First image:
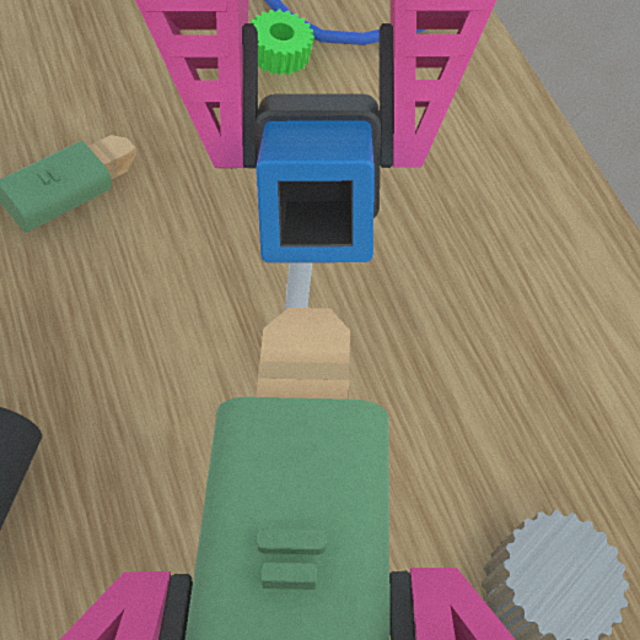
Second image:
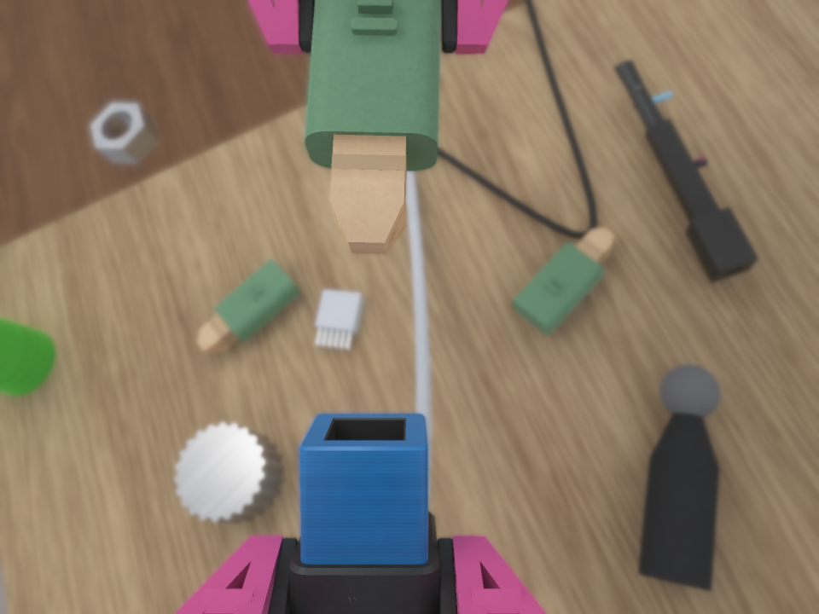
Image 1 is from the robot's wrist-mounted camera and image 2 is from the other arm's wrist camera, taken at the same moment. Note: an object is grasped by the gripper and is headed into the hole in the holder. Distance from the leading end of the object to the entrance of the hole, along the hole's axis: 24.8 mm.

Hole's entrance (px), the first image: (316, 214)
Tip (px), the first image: (310, 320)
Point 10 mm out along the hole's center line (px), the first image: (314, 248)
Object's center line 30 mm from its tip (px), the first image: (293, 566)
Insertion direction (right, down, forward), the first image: [-0.01, -0.47, 0.88]
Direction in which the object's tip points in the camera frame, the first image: [0.02, -0.74, 0.68]
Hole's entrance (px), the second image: (367, 428)
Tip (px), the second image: (367, 248)
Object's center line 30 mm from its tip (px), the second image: (376, 55)
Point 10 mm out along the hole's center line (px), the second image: (366, 357)
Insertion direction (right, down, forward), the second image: [0.00, 0.99, 0.10]
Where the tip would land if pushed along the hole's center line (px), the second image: (368, 425)
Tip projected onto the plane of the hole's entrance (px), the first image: (315, 224)

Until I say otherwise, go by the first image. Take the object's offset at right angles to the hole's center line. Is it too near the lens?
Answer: No

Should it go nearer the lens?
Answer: Yes

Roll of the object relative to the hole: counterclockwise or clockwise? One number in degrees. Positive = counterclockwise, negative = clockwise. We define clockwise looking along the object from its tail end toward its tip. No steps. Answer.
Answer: -1

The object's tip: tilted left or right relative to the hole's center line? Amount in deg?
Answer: 0°

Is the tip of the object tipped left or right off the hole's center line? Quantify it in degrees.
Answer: 0°

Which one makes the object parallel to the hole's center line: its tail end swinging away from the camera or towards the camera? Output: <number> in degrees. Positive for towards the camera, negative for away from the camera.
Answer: 20

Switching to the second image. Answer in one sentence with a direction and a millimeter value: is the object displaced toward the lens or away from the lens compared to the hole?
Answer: It is displaced 1.6 mm away from the lens.

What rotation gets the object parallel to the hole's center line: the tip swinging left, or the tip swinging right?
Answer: Right

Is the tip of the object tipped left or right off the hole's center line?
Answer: Left
